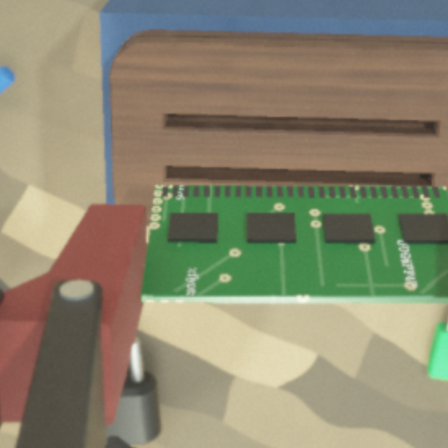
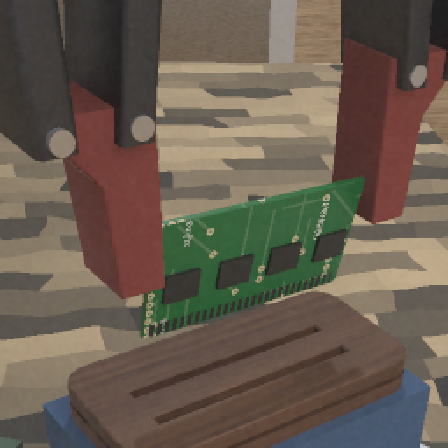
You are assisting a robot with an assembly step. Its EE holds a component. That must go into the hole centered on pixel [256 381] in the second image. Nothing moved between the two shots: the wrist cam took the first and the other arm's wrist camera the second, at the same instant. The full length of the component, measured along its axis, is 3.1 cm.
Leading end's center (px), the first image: (300, 188)
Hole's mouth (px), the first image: (298, 176)
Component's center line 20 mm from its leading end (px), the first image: (306, 256)
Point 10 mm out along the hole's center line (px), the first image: (299, 196)
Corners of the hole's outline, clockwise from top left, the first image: (164, 166), (433, 174), (431, 187), (165, 179)
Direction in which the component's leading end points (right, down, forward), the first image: [0.00, -0.53, 0.85]
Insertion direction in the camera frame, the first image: [0.03, -0.34, 0.94]
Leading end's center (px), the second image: (243, 307)
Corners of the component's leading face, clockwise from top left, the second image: (142, 335), (328, 279), (331, 282), (146, 339)
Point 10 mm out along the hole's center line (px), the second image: (257, 348)
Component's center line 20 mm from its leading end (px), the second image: (257, 240)
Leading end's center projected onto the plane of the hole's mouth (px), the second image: (242, 370)
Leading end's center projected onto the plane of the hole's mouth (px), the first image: (297, 152)

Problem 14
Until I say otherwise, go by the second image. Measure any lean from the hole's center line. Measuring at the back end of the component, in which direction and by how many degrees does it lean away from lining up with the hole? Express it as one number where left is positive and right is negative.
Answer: -9°

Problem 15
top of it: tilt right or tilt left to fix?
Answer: left

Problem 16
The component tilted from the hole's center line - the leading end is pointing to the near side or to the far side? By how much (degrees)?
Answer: 9° to the far side

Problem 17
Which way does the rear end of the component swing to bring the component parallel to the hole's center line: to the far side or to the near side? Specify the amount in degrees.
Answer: 9° to the far side

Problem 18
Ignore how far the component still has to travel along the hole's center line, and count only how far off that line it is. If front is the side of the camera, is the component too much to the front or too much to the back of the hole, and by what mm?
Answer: Too much to the back, 4.5 mm.

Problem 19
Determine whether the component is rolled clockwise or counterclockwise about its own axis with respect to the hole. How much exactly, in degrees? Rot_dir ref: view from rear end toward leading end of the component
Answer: 0°
